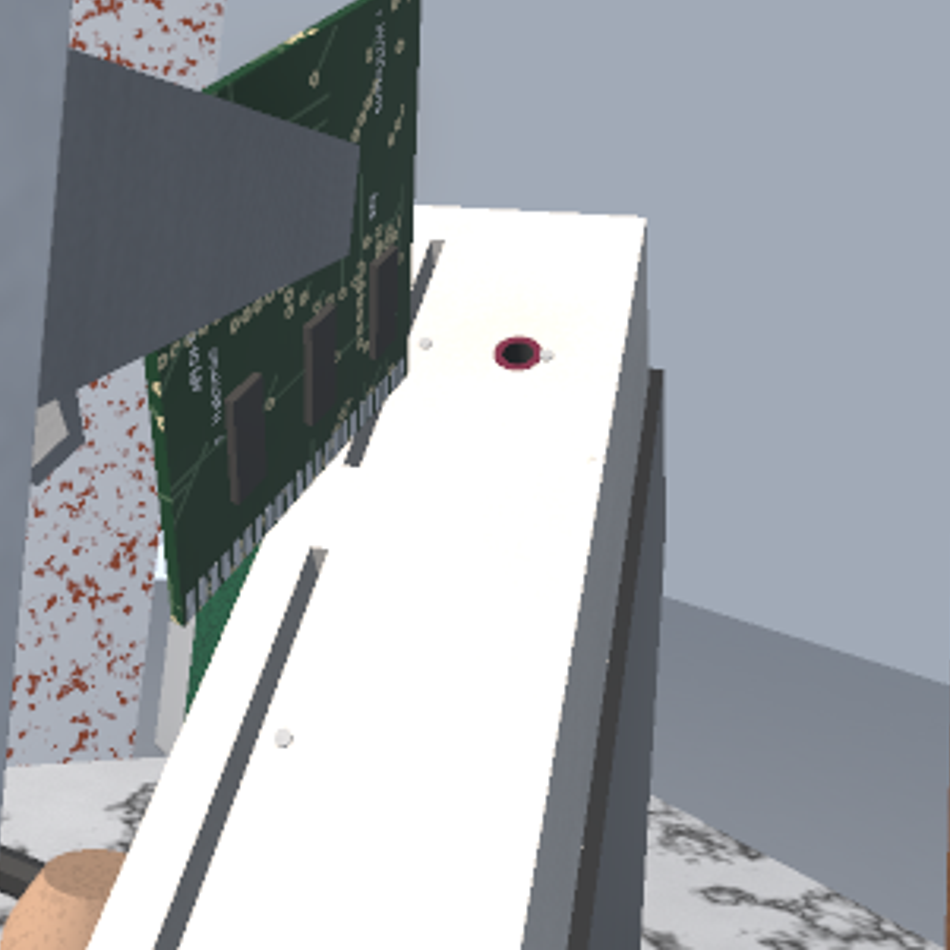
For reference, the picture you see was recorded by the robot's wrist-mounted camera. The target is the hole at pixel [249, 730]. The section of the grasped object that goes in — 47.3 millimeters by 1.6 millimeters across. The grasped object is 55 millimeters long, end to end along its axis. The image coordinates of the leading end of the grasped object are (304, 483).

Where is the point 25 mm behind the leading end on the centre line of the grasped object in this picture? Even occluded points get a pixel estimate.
(301, 305)
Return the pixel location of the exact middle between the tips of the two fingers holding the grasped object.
(302, 192)
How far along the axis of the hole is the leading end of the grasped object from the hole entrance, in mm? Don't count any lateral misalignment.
13.7 mm
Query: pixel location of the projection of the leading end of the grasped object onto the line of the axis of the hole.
(221, 657)
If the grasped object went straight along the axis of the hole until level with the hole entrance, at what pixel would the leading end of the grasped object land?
(325, 558)
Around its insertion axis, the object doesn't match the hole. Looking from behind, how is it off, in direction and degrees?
Clockwise by 13°
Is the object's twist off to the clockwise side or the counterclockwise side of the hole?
clockwise
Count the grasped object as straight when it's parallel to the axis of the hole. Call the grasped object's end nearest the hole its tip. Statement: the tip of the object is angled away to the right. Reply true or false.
false
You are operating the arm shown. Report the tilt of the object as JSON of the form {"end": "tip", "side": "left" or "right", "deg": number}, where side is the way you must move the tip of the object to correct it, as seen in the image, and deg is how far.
{"end": "tip", "side": "right", "deg": 11}
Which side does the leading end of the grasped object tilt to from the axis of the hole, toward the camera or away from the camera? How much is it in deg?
toward, 3 degrees
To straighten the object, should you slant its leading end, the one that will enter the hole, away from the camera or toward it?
away
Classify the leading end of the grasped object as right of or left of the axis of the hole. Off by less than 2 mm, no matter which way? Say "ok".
right
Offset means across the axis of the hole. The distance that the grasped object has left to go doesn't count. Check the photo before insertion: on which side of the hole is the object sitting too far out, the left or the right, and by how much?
The right, 14.3 mm
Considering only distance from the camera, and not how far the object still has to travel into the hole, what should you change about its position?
Move it closer to the camera
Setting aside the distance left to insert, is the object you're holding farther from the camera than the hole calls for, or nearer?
Farther
